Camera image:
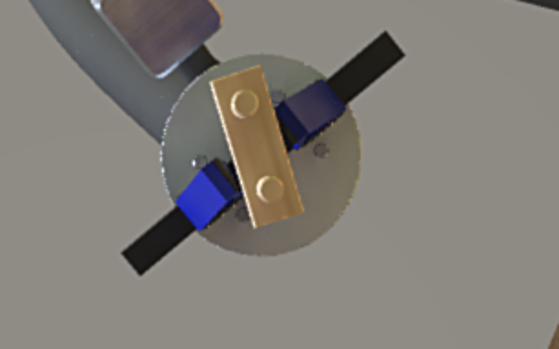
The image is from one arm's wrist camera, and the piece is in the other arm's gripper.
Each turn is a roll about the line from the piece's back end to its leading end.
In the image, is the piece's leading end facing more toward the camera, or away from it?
toward
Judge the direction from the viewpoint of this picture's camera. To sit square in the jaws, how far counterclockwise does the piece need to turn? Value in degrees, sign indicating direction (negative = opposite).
+22.0
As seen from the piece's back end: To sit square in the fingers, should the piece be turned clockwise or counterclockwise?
clockwise
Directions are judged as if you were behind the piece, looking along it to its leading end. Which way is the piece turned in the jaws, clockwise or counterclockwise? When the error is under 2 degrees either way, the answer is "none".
counterclockwise
